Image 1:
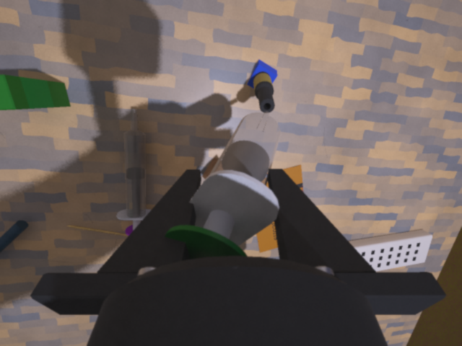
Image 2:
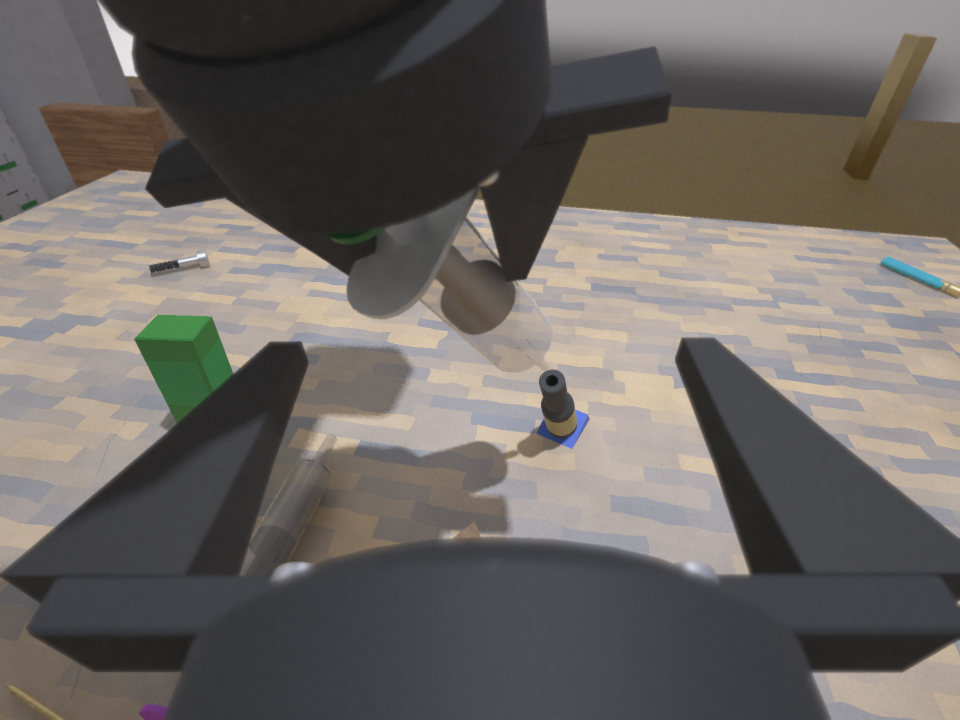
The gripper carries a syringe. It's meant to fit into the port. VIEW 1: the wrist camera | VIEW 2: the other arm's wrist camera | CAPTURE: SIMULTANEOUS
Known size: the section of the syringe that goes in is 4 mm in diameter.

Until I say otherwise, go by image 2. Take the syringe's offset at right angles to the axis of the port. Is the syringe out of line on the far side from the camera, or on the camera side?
On the far side from the camera, 1 mm.
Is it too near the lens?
No
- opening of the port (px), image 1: [267, 106]
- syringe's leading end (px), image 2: [544, 366]
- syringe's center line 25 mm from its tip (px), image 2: [514, 335]
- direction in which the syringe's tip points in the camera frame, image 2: [0.47, 0.42, 0.77]
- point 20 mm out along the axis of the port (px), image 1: [270, 122]
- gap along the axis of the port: 11 mm
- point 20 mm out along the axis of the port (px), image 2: [546, 356]
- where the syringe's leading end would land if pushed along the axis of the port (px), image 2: [548, 380]
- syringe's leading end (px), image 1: [266, 113]
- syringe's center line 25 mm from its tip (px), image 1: [257, 135]
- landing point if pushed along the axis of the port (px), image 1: [265, 105]
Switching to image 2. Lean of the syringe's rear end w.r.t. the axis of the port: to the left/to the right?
left
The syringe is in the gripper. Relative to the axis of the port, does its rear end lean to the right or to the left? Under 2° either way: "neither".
left
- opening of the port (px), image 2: [551, 380]
